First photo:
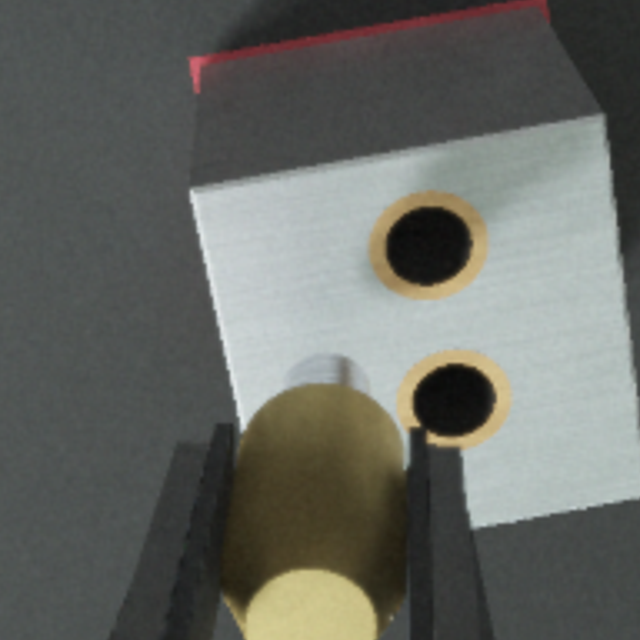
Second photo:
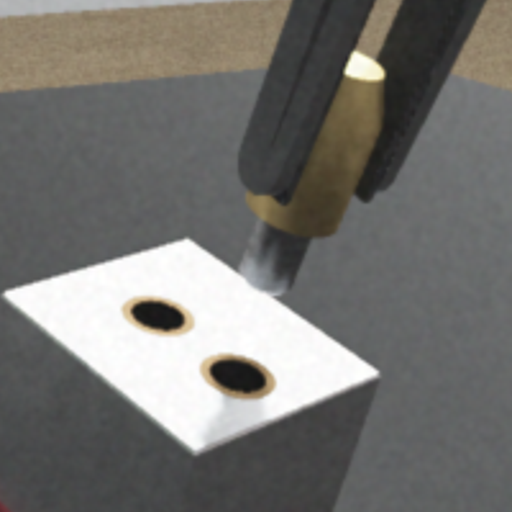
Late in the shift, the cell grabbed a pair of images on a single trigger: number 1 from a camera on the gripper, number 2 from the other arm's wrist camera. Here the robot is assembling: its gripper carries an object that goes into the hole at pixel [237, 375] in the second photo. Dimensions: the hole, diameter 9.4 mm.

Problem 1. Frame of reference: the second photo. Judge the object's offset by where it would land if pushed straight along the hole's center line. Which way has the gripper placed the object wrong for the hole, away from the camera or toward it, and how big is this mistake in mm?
Away from the camera, 16.2 mm.

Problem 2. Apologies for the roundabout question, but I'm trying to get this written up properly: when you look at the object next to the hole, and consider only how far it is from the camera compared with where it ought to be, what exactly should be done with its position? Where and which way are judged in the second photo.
Move it closer to the camera

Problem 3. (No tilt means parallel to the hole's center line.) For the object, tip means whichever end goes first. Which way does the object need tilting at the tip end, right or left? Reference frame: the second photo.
Right

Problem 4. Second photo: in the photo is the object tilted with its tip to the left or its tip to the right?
left
